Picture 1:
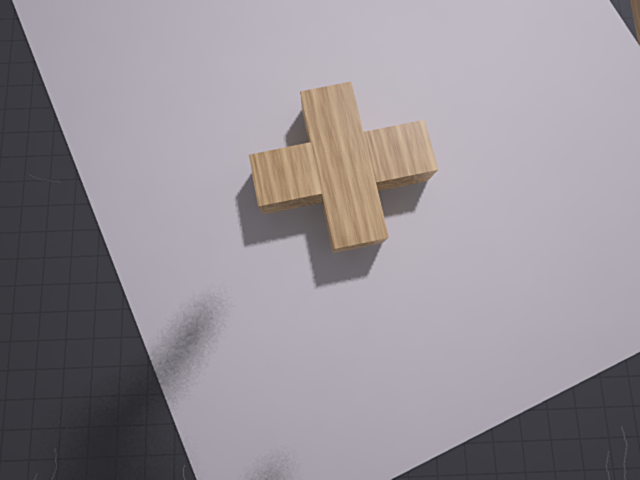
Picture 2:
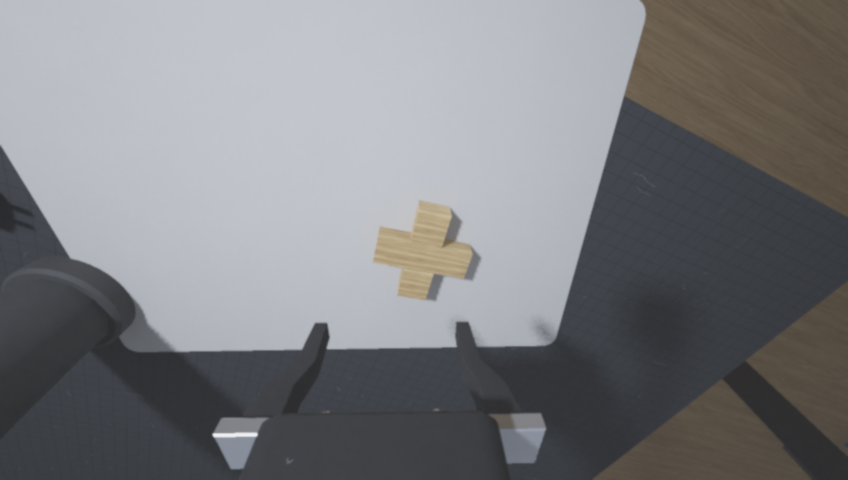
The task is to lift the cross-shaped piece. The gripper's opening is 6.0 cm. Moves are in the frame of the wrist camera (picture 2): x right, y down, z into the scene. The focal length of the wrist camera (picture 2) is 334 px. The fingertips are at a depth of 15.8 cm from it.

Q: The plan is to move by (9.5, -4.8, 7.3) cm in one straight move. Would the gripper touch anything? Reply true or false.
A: false

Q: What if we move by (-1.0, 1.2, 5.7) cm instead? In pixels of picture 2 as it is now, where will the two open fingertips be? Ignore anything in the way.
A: (338, 325) and (432, 324)

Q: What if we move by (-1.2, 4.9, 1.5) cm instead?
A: (314, 417) and (430, 415)

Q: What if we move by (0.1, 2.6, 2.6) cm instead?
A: (344, 365) and (453, 363)

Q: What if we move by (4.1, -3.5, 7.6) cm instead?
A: (418, 251) and (503, 251)

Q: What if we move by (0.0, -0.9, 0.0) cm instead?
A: (328, 311) and (455, 311)

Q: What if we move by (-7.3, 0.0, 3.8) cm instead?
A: (223, 312) and (326, 312)

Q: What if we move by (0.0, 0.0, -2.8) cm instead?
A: (308, 349) and (462, 348)

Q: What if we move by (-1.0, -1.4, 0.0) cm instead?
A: (306, 300) and (433, 299)
